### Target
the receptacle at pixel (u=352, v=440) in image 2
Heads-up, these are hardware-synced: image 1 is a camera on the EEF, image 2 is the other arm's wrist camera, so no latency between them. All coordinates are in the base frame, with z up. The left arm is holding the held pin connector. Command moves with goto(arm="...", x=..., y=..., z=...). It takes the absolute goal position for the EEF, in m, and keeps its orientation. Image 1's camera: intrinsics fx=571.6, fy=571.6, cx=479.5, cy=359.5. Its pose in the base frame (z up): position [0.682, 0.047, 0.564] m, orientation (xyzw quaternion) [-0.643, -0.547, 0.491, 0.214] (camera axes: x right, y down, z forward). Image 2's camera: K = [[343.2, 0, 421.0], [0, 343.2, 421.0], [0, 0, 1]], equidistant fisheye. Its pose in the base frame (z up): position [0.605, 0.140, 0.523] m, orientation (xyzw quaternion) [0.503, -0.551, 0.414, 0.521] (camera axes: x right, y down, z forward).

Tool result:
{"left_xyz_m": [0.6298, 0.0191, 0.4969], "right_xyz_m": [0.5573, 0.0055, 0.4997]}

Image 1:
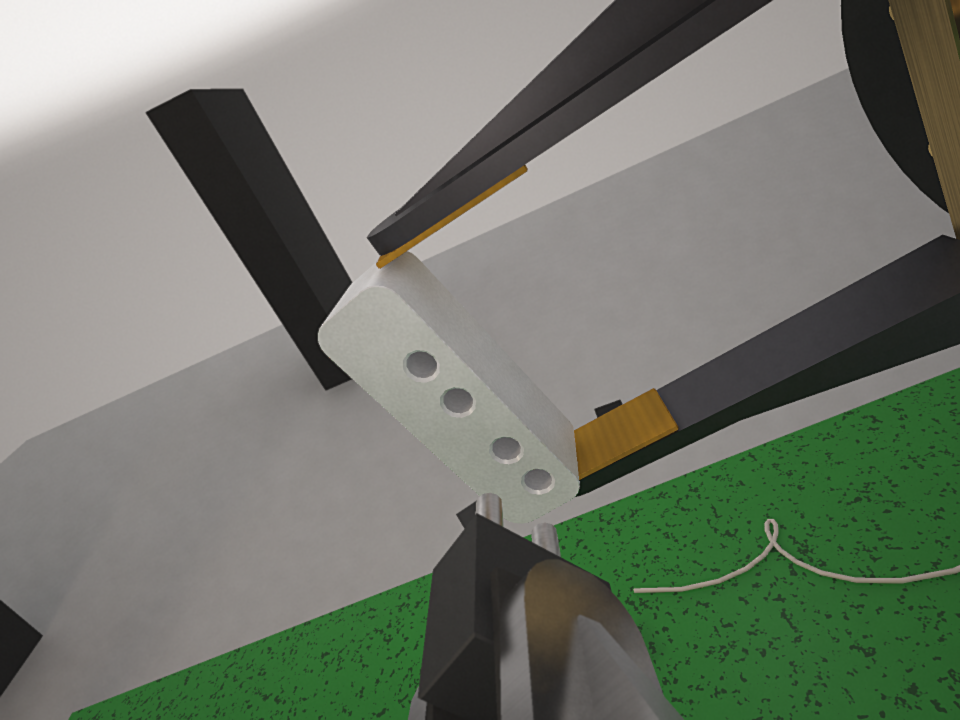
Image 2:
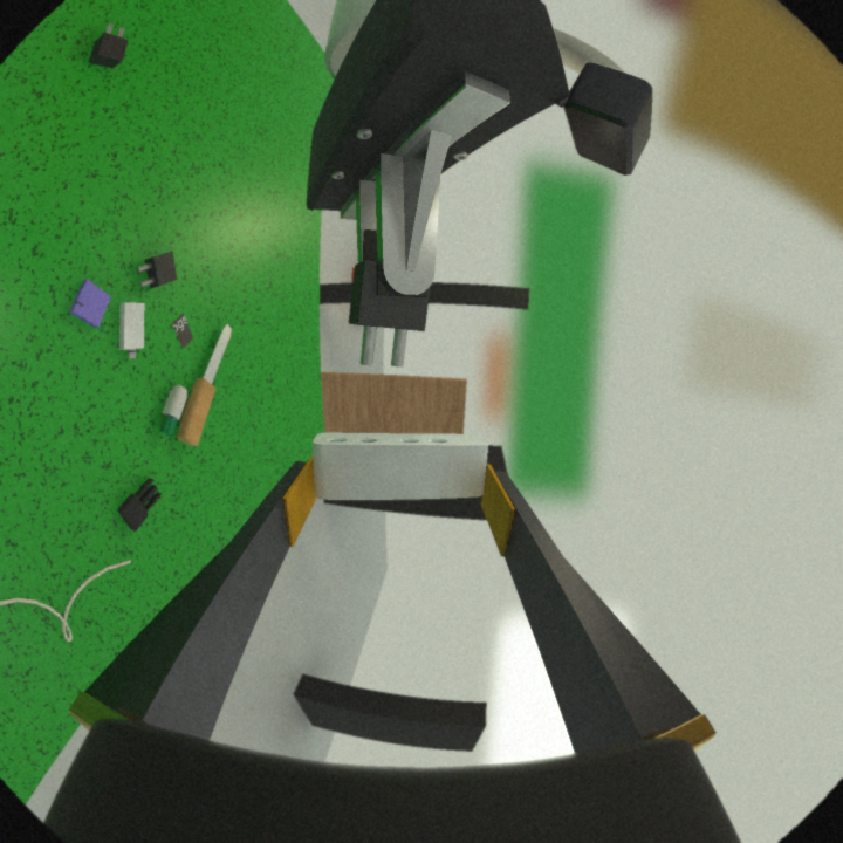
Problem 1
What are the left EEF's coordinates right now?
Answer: [0.6298, 0.0191, 0.4969]
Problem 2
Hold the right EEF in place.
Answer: goto(arm="right", x=0.5573, y=0.0055, z=0.4997)
